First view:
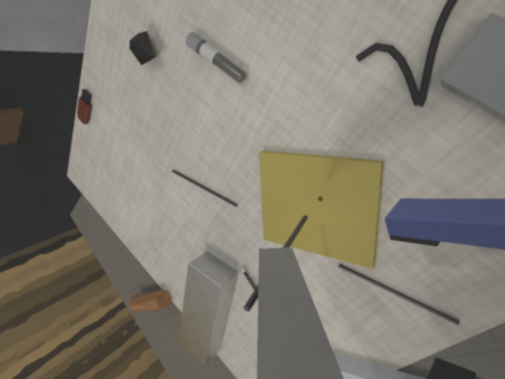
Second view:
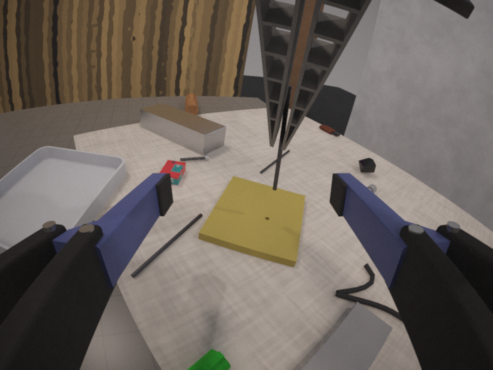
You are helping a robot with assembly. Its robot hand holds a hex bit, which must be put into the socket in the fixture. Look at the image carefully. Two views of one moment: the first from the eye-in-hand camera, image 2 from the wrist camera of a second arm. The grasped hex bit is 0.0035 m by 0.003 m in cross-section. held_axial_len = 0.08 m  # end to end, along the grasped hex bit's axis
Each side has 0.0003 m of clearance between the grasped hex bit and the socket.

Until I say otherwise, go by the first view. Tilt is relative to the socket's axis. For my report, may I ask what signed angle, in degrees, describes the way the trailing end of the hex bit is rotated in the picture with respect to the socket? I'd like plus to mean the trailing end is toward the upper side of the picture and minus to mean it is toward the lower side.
-4°

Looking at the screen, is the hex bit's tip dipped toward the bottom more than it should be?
No

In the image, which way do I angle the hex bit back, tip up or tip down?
Tip down

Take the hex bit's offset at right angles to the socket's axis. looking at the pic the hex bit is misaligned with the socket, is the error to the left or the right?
to the right

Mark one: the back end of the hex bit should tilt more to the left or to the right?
left

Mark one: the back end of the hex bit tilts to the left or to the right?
right
